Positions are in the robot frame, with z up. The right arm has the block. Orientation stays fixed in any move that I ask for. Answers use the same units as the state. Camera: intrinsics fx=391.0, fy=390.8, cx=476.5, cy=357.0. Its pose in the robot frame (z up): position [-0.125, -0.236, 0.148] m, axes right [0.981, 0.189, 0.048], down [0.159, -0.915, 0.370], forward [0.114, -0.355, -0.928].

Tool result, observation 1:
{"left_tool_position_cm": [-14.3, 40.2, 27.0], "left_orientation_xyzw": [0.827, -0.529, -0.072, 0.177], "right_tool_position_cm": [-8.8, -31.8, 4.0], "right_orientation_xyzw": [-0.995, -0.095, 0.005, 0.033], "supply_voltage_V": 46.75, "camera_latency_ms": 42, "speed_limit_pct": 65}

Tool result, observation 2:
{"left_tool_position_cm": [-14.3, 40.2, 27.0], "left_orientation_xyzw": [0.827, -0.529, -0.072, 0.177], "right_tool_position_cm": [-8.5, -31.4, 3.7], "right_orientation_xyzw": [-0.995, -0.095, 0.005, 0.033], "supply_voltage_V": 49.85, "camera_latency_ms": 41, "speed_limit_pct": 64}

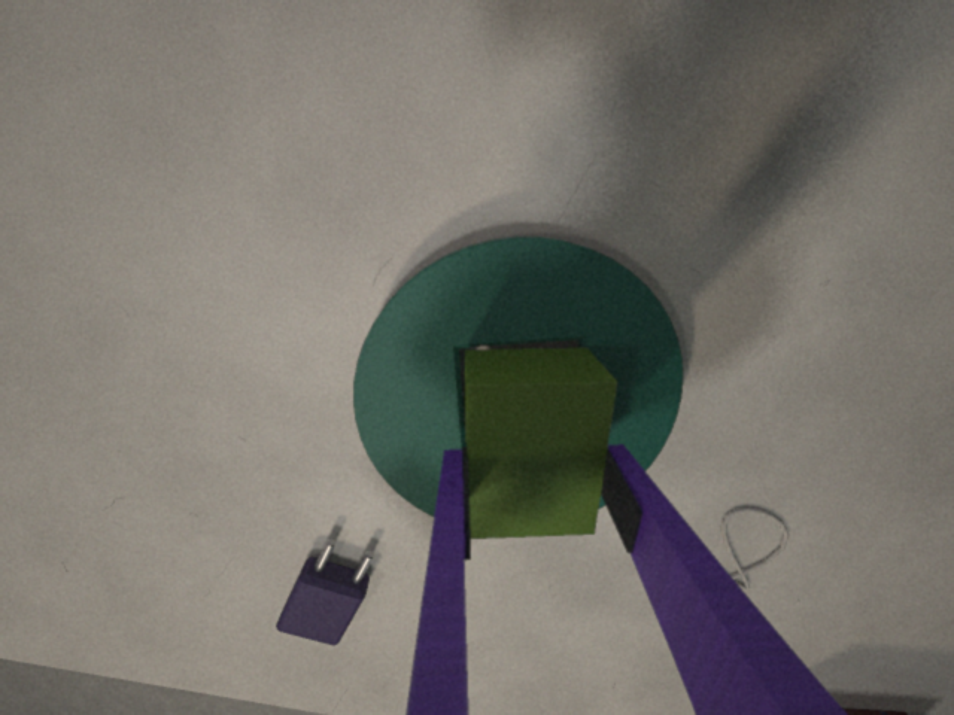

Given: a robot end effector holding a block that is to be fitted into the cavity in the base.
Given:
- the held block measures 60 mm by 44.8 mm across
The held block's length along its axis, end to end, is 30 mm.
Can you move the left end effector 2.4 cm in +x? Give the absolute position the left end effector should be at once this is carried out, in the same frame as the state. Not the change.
[-11.9, 40.2, 27.0]
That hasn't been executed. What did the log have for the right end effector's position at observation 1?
[-8.8, -31.8, 4.0]
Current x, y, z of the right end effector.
[-8.5, -31.4, 3.7]
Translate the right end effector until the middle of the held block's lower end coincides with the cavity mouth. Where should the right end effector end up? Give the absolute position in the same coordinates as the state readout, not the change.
[-8.5, -31.4, 3.6]
